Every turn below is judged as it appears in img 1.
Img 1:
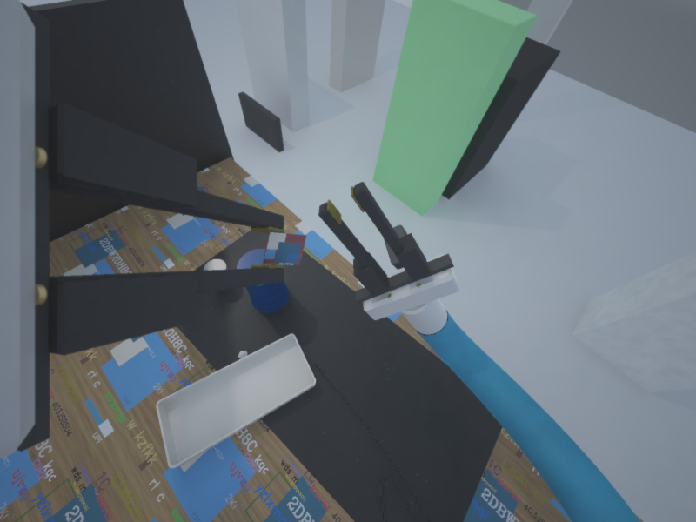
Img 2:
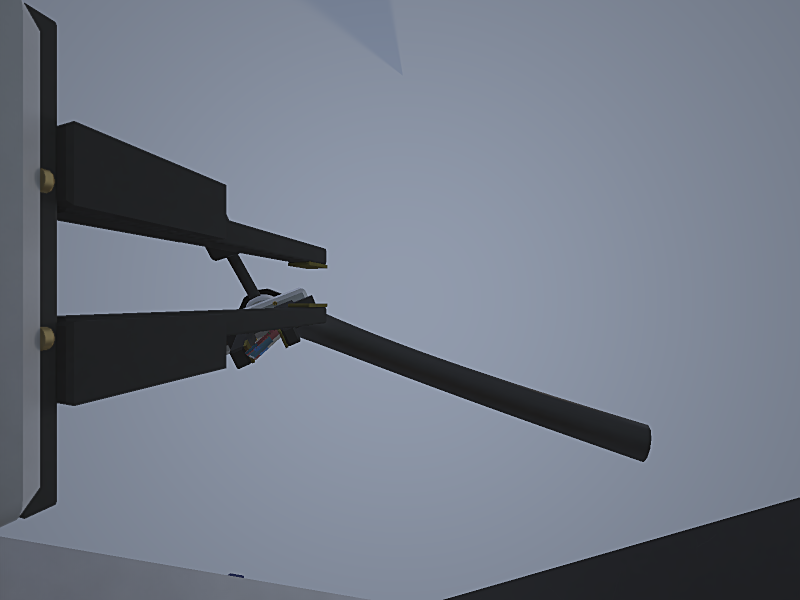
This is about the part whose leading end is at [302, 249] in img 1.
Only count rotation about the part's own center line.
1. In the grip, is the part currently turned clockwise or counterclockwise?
clockwise
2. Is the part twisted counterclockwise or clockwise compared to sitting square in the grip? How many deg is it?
clockwise, 21°
